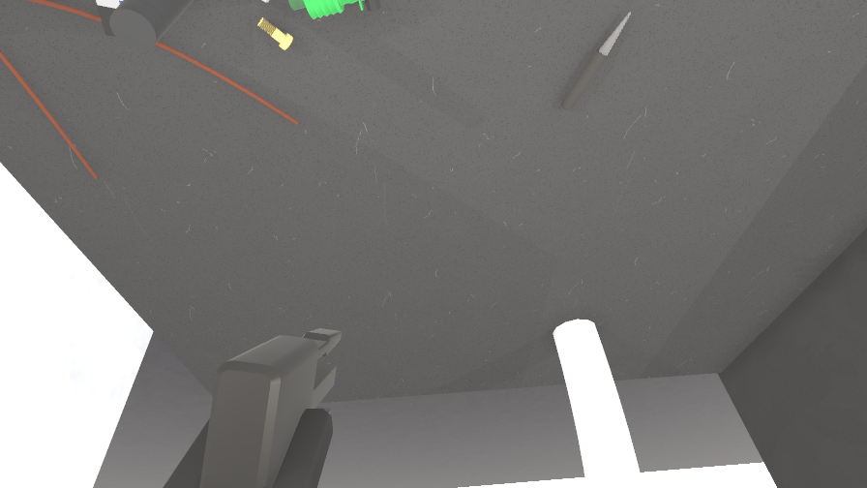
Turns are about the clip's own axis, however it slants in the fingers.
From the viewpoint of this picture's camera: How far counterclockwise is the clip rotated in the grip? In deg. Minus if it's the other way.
-8
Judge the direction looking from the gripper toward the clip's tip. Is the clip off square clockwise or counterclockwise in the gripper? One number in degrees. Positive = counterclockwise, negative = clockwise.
-8
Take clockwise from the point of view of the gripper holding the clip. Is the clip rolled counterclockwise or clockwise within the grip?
Clockwise
